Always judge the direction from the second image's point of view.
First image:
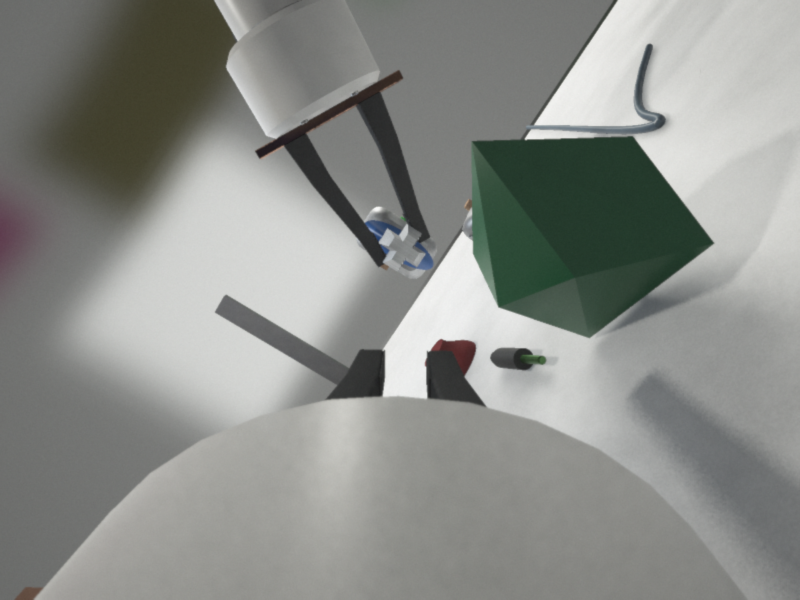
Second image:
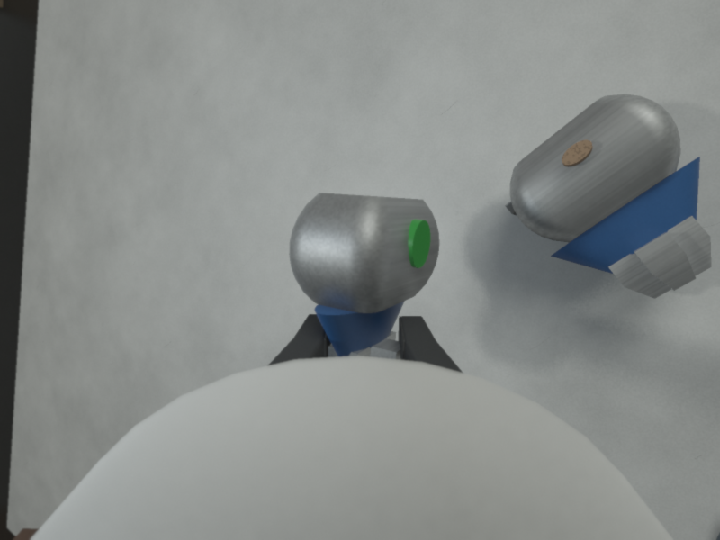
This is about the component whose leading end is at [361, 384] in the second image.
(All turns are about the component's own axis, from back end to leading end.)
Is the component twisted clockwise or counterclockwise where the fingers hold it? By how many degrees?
Clockwise, 28°
